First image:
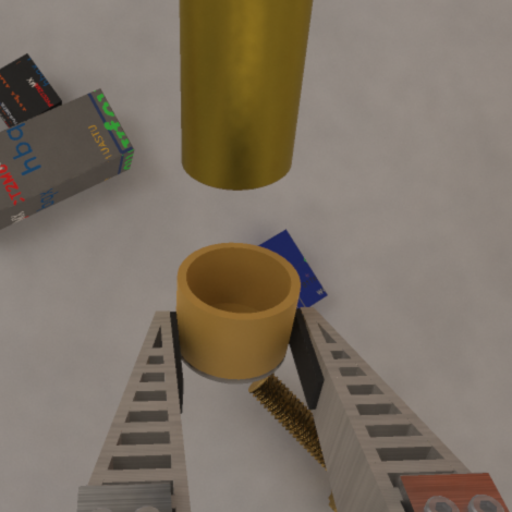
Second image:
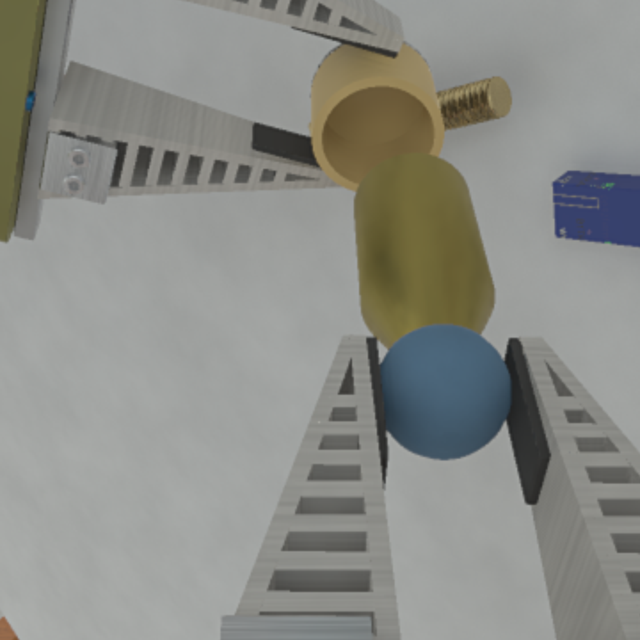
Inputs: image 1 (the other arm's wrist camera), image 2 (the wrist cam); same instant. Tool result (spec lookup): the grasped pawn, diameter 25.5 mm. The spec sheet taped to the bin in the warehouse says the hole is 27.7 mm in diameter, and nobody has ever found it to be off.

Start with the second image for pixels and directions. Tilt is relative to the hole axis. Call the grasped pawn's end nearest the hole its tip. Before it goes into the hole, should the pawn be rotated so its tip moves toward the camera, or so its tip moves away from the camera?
It should be rotated so its tip moves toward the camera.
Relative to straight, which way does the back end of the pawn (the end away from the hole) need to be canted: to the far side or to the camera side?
Far side
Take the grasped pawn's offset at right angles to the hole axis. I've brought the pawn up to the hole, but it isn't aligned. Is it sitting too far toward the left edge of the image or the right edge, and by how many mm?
The right edge, 5 mm
